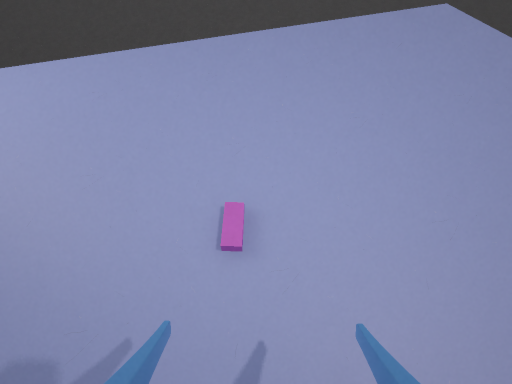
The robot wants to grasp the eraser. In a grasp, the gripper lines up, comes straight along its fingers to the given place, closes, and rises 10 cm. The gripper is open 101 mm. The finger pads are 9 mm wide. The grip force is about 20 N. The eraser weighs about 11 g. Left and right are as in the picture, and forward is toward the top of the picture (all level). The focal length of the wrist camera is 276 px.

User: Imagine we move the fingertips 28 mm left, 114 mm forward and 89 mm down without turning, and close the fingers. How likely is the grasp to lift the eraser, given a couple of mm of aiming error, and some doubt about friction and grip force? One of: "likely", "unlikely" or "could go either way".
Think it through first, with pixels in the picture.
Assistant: Open fingertips: (186, 227) and (281, 228)
Their height above the table: 10 mm
Way in: clear.
The fingers overlap it by 7 mm from their tips.
Width at the pads: 20 mm
Once gripped, the pads press on it head-on.
Weight: about 11 g
Center of mass: (233, 225)
The pads can hold that.
Answer: likely
